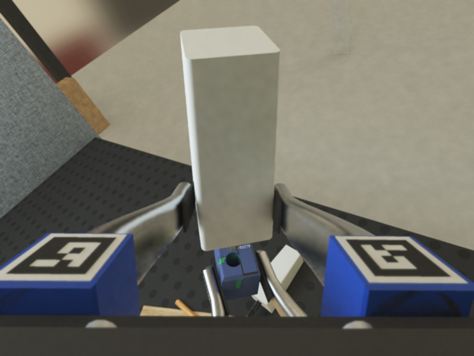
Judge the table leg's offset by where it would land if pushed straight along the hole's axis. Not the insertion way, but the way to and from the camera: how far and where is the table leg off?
4.1 mm too far from the camera
